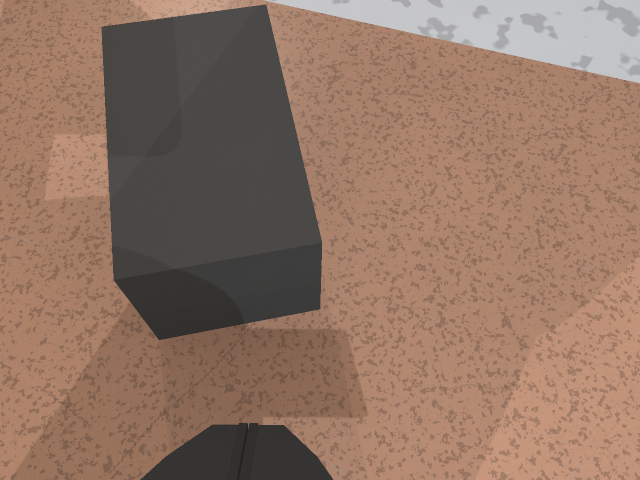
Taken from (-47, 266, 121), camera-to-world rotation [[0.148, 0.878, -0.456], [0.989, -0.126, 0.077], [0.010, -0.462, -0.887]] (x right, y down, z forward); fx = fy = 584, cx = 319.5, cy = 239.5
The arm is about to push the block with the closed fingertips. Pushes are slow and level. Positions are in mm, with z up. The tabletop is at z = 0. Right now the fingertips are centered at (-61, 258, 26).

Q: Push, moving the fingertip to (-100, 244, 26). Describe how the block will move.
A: It slides, and turns clockwise by about 15° (seen from above).

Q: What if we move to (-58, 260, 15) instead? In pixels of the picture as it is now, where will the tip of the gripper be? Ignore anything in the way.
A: (268, 476)
